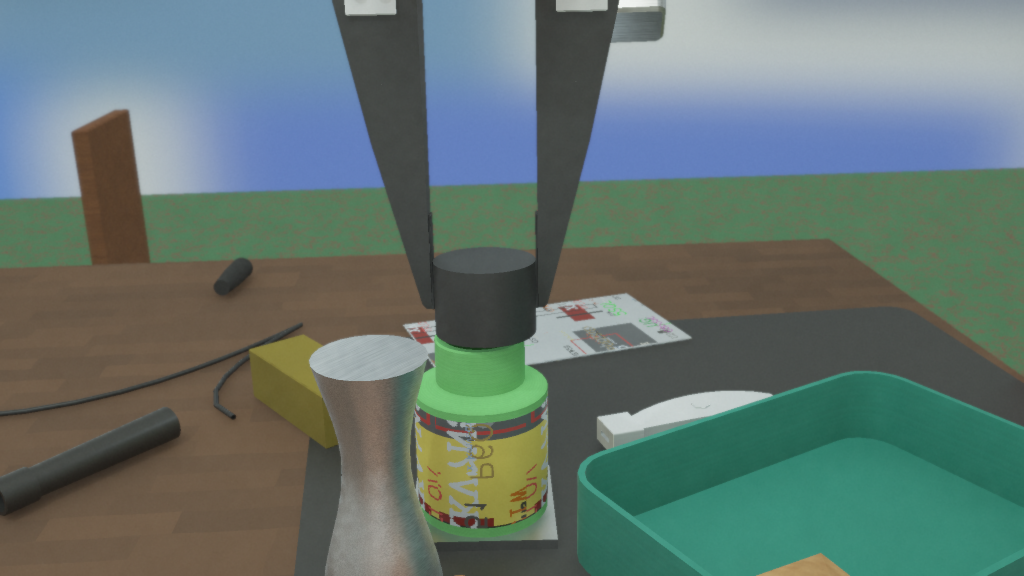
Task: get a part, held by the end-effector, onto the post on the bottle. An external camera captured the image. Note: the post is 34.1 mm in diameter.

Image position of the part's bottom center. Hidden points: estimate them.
[486, 331]
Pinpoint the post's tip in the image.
[479, 335]
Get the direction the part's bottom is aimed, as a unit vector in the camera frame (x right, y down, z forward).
[0.02, 0.96, 0.29]
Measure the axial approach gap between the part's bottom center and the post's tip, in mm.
1.6 mm
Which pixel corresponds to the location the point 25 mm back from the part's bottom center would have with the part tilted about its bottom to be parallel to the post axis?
[484, 267]
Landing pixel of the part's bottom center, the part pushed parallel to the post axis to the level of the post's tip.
[486, 334]
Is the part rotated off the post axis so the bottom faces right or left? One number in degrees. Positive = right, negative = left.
0
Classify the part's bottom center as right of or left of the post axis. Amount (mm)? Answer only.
right, 2.6 mm
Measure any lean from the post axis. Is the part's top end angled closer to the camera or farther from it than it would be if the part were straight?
It's angled farther from the camera.
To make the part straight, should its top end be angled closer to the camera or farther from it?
It should be angled closer to the camera.
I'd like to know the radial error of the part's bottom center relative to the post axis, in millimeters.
2.6 mm
